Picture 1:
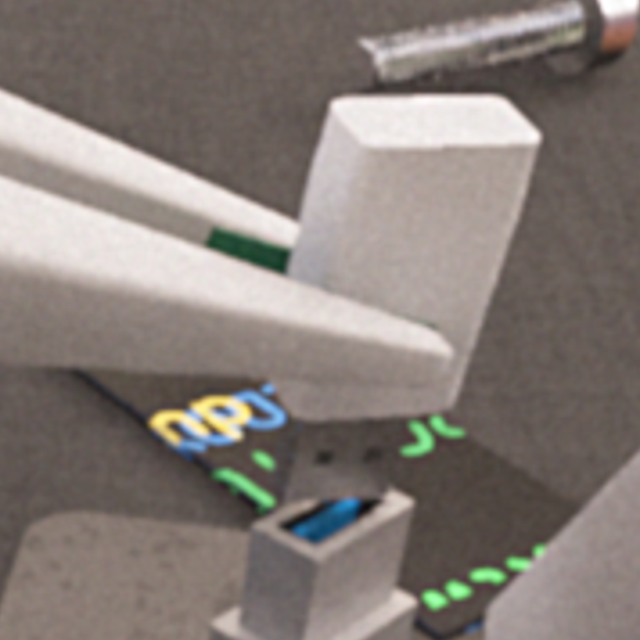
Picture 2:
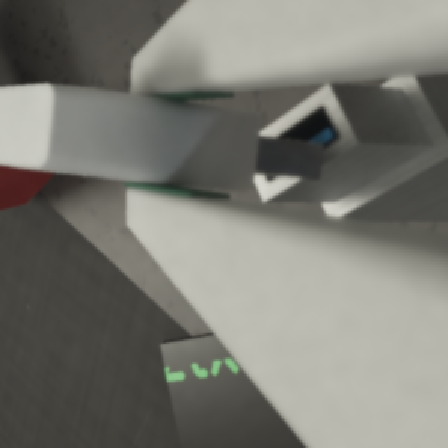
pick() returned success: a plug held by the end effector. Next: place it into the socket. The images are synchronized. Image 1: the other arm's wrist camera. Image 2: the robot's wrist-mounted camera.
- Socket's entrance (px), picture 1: [333, 513]
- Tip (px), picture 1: [327, 488]
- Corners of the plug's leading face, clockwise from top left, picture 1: [266, 479], [373, 472], [389, 498], [280, 505]
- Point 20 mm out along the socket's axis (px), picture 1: [367, 340]
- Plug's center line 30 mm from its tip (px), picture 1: [404, 224]
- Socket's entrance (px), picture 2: [294, 144]
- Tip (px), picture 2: [284, 160]
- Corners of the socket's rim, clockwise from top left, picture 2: [254, 151], [323, 104], [339, 137], [268, 183]
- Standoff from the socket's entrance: 2 mm
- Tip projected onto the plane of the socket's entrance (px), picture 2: [295, 160]
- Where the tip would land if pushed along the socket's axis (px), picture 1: [325, 503]
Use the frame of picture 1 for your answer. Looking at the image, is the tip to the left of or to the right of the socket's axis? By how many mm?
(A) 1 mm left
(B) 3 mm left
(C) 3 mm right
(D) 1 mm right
A
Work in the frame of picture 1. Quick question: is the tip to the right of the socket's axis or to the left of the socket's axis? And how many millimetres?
Left, 1 mm
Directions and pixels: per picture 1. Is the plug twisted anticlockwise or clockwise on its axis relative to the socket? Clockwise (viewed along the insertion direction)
Clockwise
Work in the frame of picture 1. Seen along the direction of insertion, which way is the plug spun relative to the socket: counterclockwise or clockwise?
It's spun clockwise.
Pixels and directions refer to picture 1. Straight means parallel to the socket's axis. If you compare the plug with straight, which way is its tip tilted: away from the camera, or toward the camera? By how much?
Away from the camera, 3 degrees
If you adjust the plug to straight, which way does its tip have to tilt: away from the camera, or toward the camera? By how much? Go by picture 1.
Toward the camera, 3 degrees
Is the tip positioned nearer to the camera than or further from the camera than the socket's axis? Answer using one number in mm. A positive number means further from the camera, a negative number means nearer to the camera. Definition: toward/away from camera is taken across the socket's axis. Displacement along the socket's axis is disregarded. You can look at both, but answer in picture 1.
2
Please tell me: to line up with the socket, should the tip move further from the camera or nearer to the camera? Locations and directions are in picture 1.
Nearer
